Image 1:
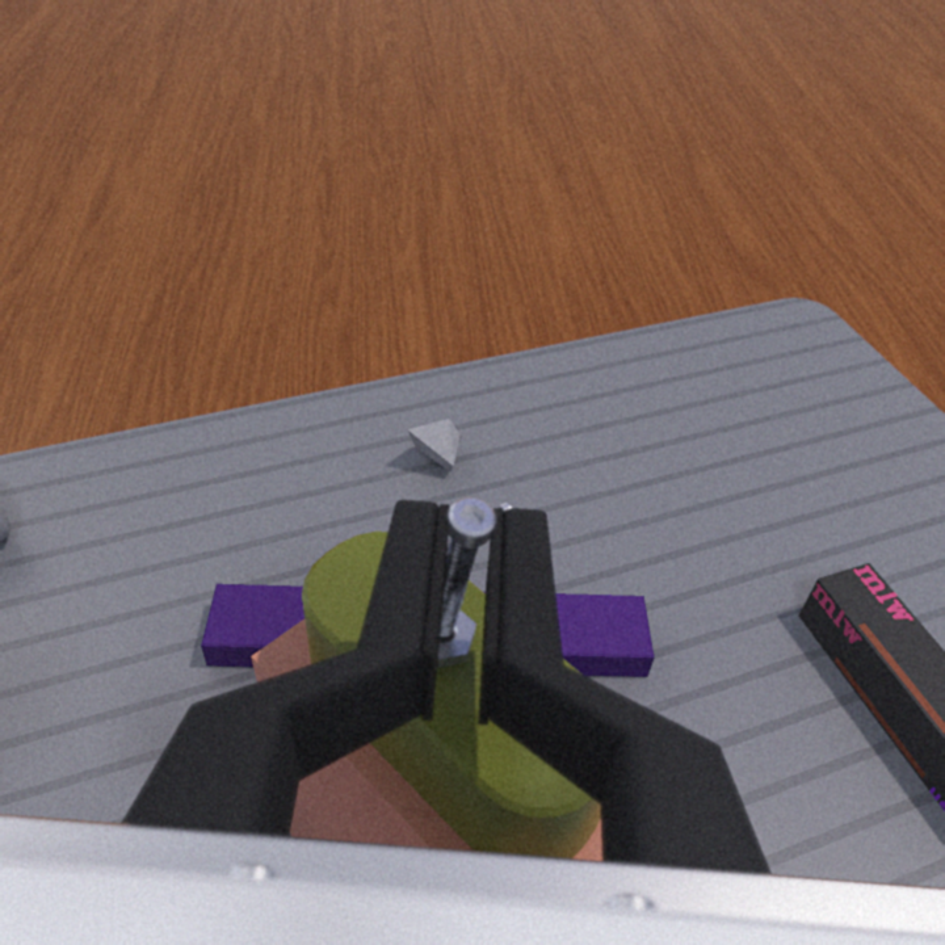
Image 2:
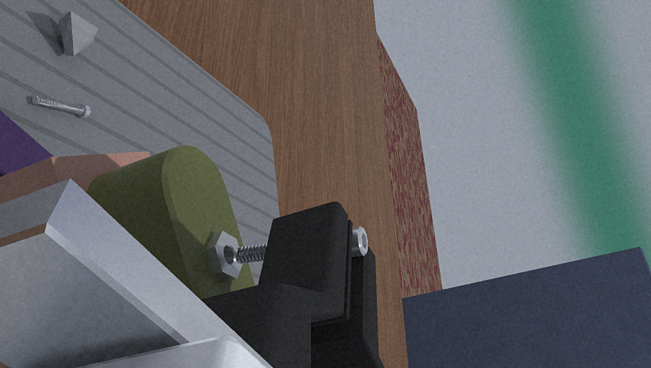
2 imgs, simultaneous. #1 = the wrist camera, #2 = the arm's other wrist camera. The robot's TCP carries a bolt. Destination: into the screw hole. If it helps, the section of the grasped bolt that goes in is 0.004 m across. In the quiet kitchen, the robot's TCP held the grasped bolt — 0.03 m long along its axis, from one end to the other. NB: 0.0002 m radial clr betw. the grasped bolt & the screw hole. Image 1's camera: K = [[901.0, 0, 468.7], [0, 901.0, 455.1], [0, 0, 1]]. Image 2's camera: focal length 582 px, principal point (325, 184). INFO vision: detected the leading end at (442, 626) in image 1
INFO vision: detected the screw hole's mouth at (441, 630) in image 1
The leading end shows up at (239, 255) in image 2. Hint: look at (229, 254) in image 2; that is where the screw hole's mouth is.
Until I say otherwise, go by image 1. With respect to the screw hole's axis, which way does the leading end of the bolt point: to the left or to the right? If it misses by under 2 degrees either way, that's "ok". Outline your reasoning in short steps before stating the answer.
Leading end at (442, 626)
20 mm back along its center line: (461, 555)
If it were straight, that would be at (446, 544)
The difference has a component of 16.1 px to the right
At about 7.12 px/mm, that's 16.1 / 7.12 = 2.3 mm
Its tail end leans asin(2.3 / 20) = 7° that way, so its leading end points to the left
Final answer: Left
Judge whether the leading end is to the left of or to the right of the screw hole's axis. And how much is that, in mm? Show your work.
Leading end at (442, 626), screw hole at (441, 630)
Gap along the axis ≈ 2.6 mm
Pushed straight in, it lands at (441, 635)
Its miss has a component of 0.4 px to the right
Scale that way ≈ 6.29 px/mm
Offset = 0.4 / 6.29 = 0.1 mm
Final answer: Right, 0.1 mm
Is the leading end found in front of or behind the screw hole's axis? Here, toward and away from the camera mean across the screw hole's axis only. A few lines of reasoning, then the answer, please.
Image 1: leading end at (442, 626), screw hole at (441, 630)
Image 2: leading end at (239, 255), screw hole at (229, 254)
Let g be the gap along the axis, d the offset away from image 1's camera, and s the offset to the right in image 1
s ≈ 0.1 mm
In image 1 it looks 0.7 mm out along the axis: 0.56 g + 0.83 d = 0.7
In image 2 it looks 2.0 mm out along the axis: 0.86 g + 0.35 d + 0.38 s = 2.0
Solving: g = 2.7 mm, d = -1.0 mm
Final answer: In front
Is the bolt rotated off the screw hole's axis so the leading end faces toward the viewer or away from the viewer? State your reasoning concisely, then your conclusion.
If it were straight, the bolt would be seen about 34° from end-on
It's seen about 30° from end-on
Its tail end leans 34 - 30 = 4° toward the viewer, so its leading end points away from the viewer
Final answer: Away
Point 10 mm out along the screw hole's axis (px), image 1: (443, 593)
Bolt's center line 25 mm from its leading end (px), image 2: (343, 243)
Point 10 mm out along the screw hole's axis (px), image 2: (267, 244)
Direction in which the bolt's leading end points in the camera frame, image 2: [-0.94, 0.14, 0.32]
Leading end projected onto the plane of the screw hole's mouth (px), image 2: (229, 257)
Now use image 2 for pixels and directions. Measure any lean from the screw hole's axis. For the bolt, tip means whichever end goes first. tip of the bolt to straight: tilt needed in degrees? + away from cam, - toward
+2°
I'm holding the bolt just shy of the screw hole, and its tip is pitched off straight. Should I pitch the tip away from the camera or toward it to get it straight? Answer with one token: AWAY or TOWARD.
AWAY
